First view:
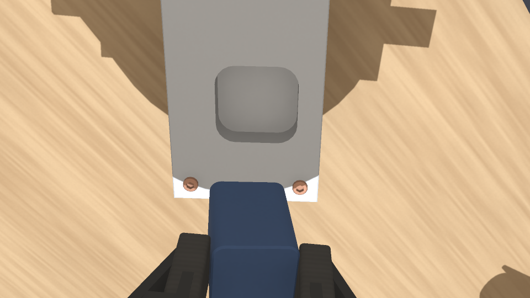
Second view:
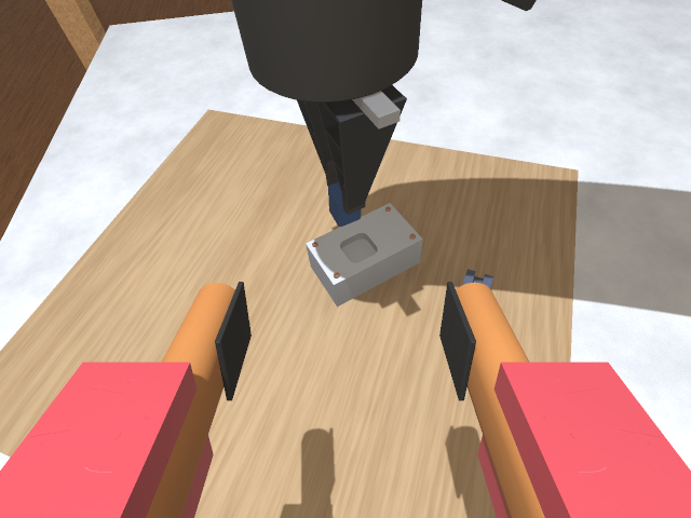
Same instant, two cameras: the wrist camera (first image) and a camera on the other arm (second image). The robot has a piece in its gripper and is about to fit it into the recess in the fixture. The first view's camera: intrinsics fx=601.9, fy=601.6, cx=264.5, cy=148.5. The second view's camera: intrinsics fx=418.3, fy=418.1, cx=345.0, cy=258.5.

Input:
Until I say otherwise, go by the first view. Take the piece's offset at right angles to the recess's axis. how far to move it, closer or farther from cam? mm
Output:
closer, 8.3 mm

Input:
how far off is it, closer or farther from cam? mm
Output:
farther, 8.3 mm

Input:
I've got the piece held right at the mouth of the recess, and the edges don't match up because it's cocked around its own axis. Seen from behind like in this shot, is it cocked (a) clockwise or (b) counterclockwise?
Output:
a

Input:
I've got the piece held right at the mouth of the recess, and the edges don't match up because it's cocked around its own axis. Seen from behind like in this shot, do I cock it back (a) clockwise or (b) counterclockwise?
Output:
b

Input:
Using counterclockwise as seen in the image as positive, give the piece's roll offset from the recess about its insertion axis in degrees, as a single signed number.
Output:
-3.9

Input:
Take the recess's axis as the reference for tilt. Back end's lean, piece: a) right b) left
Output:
a
